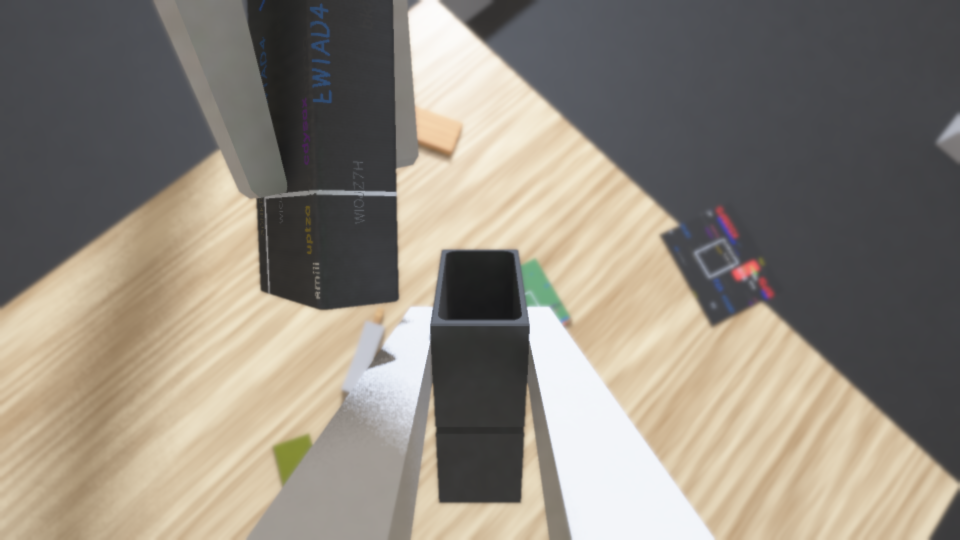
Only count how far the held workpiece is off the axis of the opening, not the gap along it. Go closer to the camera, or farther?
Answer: Farther.

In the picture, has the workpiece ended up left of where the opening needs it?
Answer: Yes

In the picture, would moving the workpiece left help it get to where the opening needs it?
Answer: No

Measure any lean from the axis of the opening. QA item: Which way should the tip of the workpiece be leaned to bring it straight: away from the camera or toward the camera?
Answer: The tip should be leaned 21.1° away from the camera.

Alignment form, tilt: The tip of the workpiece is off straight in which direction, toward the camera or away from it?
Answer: The tip is off straight by 21.1° toward the camera.
